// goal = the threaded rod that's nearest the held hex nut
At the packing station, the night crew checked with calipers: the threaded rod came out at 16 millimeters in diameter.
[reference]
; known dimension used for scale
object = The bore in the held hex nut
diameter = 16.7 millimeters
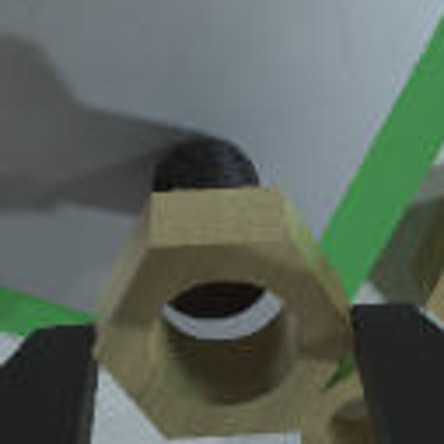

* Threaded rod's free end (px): [212, 271]
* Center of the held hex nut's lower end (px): [220, 283]
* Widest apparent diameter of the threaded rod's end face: 115 px
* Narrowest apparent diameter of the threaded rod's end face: 98 px
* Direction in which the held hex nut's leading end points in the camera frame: [-0.05, -0.50, 0.87]
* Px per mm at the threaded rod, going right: 7.9
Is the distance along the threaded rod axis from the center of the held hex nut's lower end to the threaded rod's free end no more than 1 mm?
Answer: No
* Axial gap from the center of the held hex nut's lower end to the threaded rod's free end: 4 mm
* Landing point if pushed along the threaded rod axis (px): [219, 268]
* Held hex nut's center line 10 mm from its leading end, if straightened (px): [224, 328]
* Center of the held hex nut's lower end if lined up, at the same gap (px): [213, 286]
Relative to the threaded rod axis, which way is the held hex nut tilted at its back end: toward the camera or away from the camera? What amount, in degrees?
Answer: 1 deg toward
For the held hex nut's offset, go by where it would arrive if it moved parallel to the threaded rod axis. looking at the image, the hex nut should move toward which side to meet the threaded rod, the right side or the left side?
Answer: the left side
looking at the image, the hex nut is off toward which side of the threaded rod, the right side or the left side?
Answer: the right side
